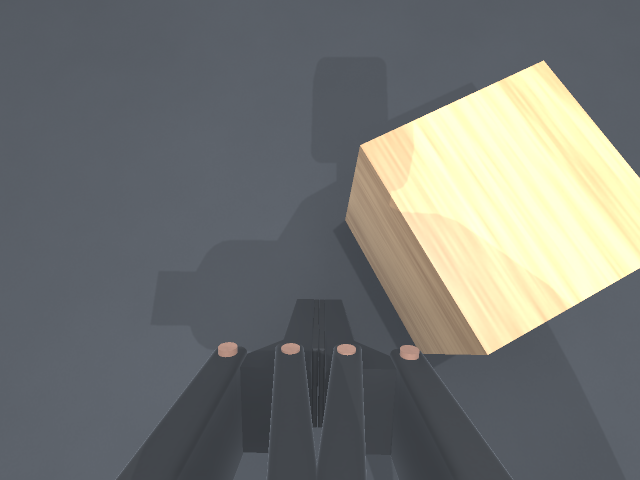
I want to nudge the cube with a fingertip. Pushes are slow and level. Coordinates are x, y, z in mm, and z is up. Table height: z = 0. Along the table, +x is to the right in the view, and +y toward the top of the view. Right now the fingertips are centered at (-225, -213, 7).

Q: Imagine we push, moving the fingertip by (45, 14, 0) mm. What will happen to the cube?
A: It slides, and turns counterclockwise by about 35° (seen from above).

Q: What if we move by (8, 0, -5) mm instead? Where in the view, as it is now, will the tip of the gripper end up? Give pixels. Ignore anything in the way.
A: (339, 331)

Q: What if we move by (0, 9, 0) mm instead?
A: (318, 304)

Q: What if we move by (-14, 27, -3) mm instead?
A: (281, 258)
